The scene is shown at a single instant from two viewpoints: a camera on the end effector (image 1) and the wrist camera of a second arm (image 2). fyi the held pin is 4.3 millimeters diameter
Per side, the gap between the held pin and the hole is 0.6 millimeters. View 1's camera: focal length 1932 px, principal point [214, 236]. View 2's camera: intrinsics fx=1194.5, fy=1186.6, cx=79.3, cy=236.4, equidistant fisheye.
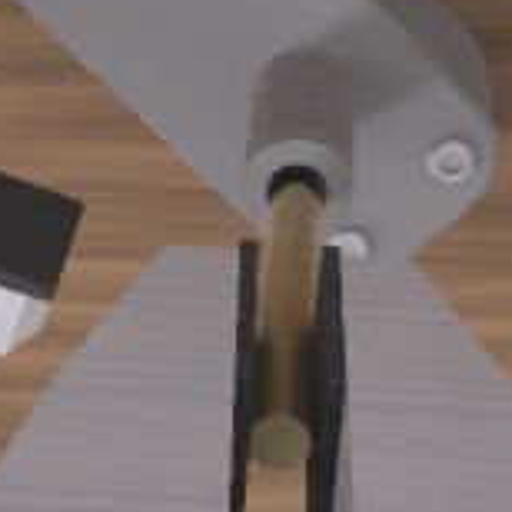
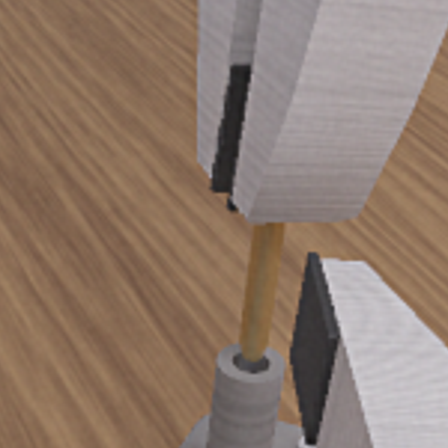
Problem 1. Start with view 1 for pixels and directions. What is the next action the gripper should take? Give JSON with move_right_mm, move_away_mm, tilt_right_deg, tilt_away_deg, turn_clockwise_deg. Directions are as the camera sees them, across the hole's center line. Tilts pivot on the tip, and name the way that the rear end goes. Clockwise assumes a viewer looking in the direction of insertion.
{"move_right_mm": 0.0, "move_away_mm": 0.0, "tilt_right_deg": 0, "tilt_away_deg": 0, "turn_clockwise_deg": 0}
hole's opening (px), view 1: [297, 193]
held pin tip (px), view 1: [296, 198]
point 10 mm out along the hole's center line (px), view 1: [293, 241]
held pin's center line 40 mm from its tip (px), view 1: [279, 434]
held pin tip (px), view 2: [251, 355]
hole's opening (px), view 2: [251, 362]
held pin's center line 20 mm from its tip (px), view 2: [268, 233]
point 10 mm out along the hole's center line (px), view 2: [259, 303]
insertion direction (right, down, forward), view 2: [-0.03, 0.87, 0.50]
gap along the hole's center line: 1 mm
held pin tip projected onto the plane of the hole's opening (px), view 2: [251, 362]
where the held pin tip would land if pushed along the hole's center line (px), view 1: [297, 192]
